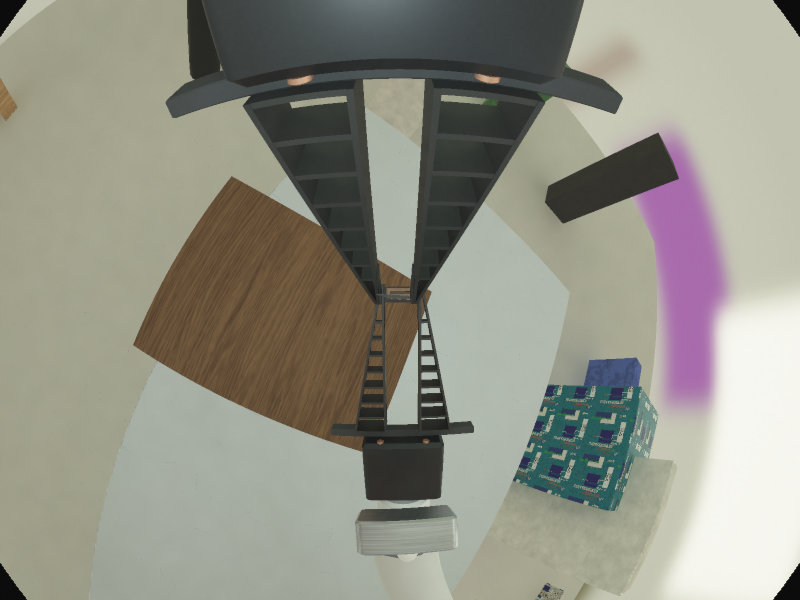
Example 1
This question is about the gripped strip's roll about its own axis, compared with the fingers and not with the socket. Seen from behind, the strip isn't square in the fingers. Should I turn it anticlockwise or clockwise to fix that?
anticlockwise
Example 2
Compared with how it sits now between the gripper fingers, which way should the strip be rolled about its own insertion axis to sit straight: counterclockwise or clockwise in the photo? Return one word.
counterclockwise
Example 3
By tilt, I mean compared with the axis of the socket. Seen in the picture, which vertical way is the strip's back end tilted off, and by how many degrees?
Down, 3°
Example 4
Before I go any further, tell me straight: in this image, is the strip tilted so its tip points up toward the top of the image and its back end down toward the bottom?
Yes
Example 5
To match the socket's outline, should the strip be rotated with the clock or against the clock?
against
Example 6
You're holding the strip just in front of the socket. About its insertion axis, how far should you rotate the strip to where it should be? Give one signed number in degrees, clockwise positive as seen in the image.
-4°
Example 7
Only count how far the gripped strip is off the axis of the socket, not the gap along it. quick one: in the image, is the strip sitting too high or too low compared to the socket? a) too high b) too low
b
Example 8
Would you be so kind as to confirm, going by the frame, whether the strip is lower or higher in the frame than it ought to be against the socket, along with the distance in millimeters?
Lower, 5.7 mm
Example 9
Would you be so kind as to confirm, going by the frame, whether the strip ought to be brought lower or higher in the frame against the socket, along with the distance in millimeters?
Higher, 5.7 mm
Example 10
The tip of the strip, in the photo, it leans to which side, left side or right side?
right
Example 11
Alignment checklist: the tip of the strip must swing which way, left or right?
left
